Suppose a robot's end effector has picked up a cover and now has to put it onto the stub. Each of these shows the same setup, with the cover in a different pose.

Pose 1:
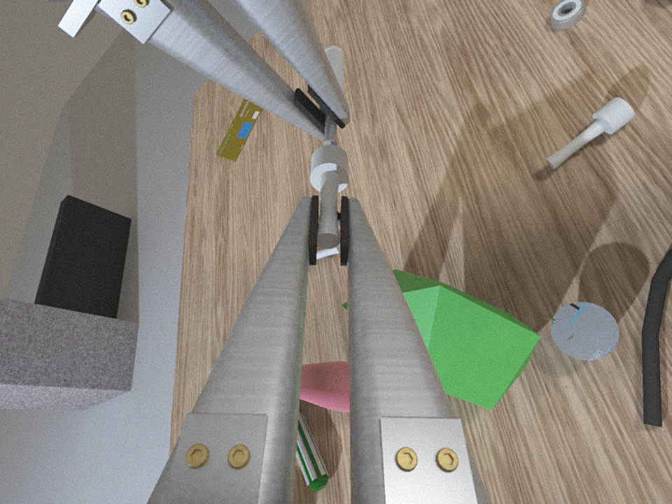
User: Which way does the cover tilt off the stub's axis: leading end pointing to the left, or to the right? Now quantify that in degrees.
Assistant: 0°

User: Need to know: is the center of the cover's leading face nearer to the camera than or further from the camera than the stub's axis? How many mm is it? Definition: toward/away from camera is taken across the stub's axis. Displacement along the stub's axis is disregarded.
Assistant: 0.0 mm

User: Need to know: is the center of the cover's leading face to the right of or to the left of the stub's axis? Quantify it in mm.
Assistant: 0.0 mm

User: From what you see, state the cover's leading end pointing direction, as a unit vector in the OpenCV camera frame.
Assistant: [0.01, -0.76, 0.65]

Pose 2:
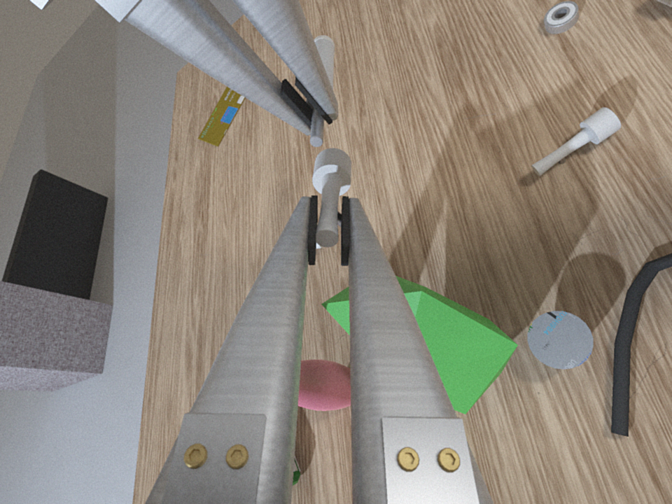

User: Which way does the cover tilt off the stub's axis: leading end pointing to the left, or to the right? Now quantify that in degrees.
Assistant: Right, 2°

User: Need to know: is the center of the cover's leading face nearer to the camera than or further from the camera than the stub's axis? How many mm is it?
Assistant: Further, 5.7 mm

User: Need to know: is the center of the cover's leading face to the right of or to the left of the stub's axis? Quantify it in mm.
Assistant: Right, 7.3 mm

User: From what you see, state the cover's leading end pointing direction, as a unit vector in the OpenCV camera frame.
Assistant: [0.04, -0.71, 0.70]

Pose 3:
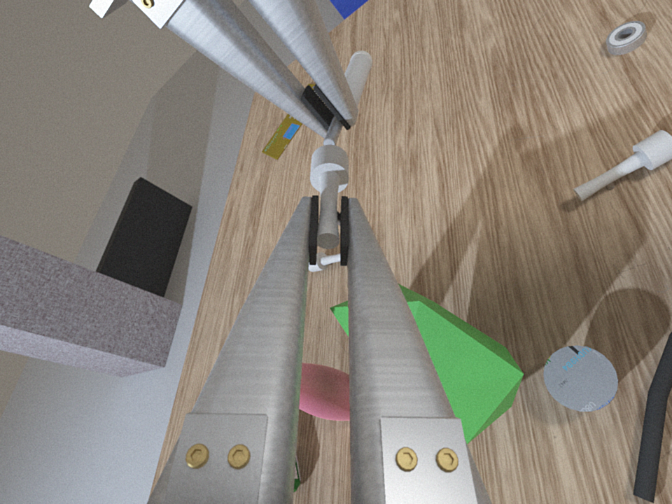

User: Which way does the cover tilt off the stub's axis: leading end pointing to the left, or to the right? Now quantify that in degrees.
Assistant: Left, 11°

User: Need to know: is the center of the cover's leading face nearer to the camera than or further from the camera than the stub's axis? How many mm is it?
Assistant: 0.0 mm

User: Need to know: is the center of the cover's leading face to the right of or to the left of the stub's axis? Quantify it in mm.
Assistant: Right, 2.6 mm

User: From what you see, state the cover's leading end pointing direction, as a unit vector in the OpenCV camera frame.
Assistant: [0.01, -0.76, 0.65]

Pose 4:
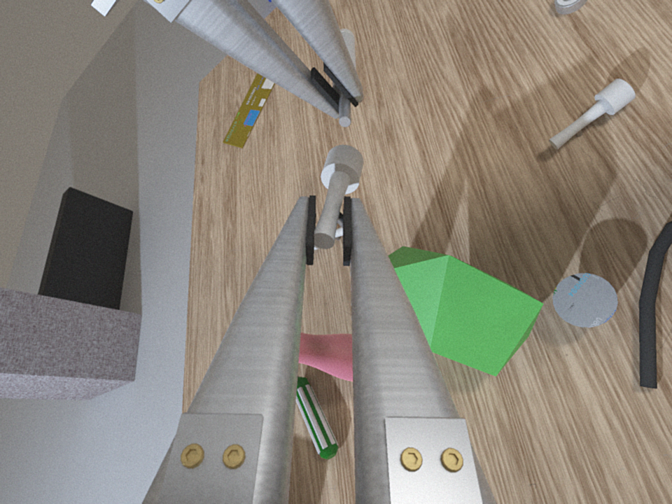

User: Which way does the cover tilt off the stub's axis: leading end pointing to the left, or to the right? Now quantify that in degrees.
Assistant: Right, 10°

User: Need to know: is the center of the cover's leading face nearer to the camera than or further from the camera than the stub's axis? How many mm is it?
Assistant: Further, 1.2 mm

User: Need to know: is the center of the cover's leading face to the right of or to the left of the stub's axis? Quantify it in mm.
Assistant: Left, 0.1 mm

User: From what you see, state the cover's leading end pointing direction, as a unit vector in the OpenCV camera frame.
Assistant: [0.18, -0.75, 0.63]

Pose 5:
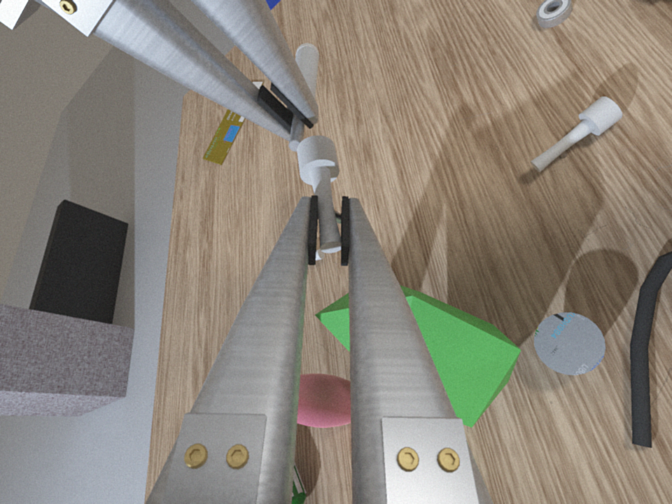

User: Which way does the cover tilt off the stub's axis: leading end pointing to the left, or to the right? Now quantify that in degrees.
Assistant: Left, 10°

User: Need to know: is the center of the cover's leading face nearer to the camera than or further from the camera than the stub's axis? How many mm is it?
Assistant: Nearer, 1.4 mm

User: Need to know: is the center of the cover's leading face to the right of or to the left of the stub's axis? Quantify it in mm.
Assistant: Right, 8.2 mm

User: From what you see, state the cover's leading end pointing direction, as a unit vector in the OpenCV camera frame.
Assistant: [-0.14, -0.87, 0.47]

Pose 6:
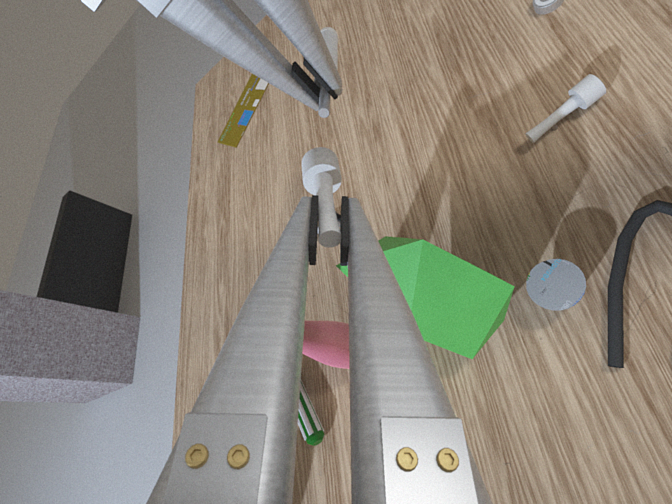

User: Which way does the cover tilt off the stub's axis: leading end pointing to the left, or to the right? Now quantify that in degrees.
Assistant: Left, 6°

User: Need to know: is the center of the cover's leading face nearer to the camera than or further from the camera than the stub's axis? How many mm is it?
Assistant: Further, 1.2 mm

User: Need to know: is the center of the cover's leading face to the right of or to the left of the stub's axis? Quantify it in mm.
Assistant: Left, 0.6 mm

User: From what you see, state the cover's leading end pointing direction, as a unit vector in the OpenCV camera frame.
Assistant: [-0.11, -0.72, 0.68]

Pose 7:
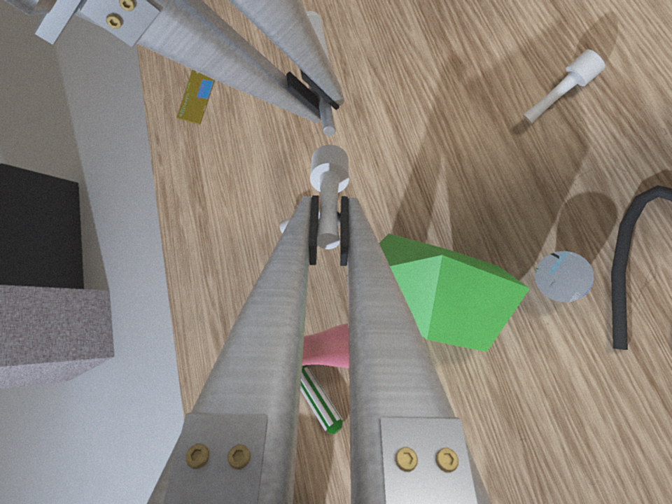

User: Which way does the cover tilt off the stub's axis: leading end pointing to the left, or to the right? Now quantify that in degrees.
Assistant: Right, 7°

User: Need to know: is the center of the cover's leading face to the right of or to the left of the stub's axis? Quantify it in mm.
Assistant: Left, 1.9 mm

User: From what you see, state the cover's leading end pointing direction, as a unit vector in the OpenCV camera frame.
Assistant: [0.01, -0.76, 0.65]

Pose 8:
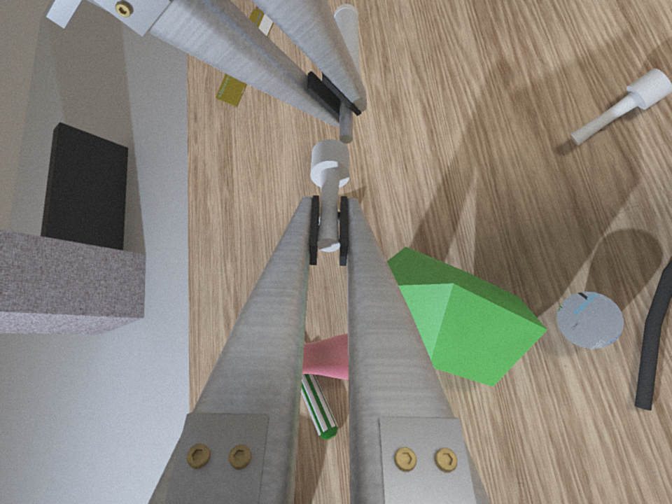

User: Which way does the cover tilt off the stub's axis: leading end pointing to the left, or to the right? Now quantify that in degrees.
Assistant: 0°

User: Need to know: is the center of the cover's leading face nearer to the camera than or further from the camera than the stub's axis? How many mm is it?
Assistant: Further, 2.5 mm

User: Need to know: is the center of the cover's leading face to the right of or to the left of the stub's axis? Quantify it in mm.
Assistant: Left, 6.1 mm

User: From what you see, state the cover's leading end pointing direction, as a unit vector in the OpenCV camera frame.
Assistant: [0.01, -0.83, 0.56]
